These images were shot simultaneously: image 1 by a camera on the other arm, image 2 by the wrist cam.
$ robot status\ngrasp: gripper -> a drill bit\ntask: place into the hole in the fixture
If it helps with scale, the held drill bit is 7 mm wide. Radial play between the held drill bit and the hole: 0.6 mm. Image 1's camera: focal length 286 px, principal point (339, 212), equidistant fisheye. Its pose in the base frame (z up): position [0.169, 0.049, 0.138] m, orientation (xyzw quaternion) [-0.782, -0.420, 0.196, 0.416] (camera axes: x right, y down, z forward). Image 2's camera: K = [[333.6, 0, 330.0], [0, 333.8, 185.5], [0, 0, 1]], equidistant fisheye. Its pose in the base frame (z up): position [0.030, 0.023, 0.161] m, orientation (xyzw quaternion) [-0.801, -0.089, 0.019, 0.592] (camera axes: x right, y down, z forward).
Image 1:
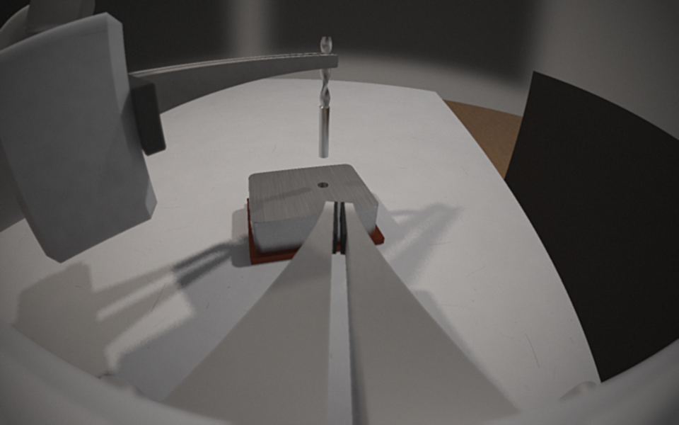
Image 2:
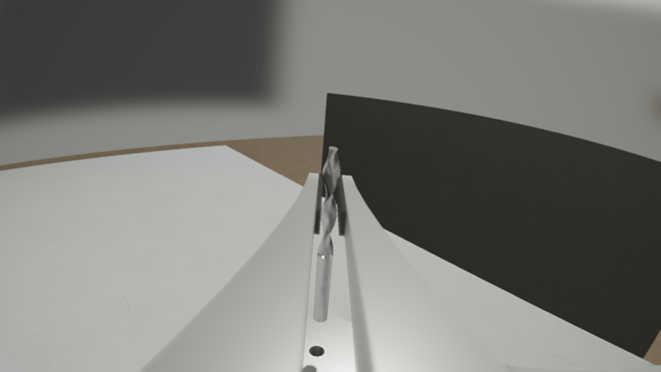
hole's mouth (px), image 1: (323, 185)
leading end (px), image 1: (323, 156)
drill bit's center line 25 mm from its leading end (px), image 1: (324, 123)
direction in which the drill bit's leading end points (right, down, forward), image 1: [-0.04, 0.82, 0.58]
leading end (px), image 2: (320, 318)
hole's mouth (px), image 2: (316, 351)
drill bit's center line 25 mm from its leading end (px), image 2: (323, 276)
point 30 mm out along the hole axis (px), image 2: (320, 307)
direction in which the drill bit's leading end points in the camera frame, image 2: [-0.07, 0.95, 0.30]
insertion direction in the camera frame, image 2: [-0.08, 0.95, 0.30]
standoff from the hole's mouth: 23.3 mm
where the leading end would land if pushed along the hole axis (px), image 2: (317, 351)
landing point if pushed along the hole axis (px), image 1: (323, 185)

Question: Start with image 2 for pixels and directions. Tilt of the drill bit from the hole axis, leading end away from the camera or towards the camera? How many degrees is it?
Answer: 0°

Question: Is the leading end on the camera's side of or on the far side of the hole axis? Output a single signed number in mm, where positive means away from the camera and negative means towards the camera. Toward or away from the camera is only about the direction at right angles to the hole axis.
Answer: -0.2

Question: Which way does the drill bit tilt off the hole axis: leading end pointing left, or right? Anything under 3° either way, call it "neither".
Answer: neither

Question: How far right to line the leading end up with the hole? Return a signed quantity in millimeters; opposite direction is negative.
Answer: -0.3
